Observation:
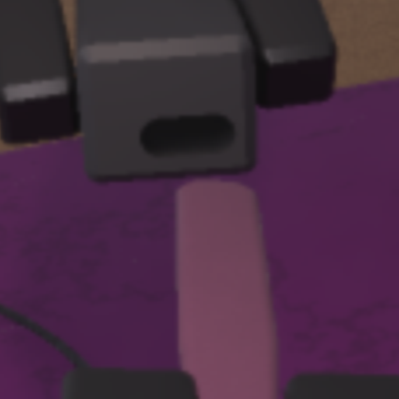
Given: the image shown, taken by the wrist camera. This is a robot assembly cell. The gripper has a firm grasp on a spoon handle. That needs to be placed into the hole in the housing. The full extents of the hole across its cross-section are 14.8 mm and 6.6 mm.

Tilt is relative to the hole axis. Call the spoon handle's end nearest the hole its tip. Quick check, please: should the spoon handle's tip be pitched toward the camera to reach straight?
Yes
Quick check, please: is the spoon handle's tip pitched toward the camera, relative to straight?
No
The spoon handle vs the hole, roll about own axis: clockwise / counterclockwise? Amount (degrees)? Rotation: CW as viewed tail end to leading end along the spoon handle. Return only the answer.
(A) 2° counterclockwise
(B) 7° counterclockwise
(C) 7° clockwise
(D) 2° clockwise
C
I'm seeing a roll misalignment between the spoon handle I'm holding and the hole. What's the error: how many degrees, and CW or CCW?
7° CW
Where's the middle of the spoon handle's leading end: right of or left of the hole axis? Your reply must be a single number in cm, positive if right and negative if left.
0.26
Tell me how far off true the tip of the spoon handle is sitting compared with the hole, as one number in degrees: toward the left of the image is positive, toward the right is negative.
-3°
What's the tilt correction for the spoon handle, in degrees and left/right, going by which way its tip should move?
3° left
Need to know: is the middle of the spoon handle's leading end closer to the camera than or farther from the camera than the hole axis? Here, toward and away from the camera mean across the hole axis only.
Farther
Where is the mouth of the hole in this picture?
[187, 135]
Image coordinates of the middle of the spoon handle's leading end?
[216, 187]
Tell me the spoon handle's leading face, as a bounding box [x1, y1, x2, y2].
[192, 179, 240, 195]
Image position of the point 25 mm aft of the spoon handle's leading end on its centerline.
[221, 257]
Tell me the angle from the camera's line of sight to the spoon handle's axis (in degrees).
22
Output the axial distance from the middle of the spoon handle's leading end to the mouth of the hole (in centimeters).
1.24
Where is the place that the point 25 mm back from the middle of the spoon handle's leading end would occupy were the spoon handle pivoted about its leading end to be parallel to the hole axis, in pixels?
[233, 261]
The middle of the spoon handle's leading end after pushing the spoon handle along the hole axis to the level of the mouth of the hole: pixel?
[209, 156]
